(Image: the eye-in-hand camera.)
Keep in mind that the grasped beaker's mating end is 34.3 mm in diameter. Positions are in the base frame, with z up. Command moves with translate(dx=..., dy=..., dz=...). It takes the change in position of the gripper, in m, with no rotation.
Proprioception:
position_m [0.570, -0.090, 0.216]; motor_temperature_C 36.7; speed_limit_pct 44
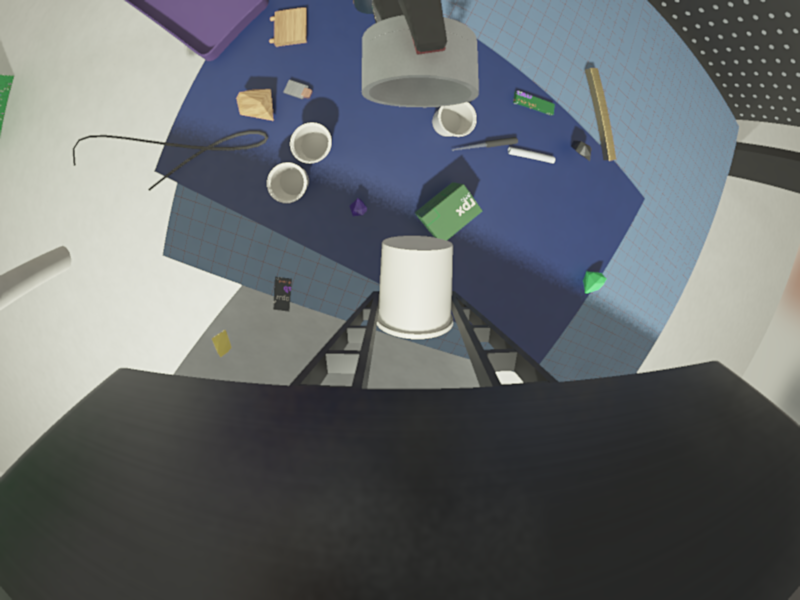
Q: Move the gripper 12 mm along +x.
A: translate(dx=0.012, dy=0.000, dz=0.000)
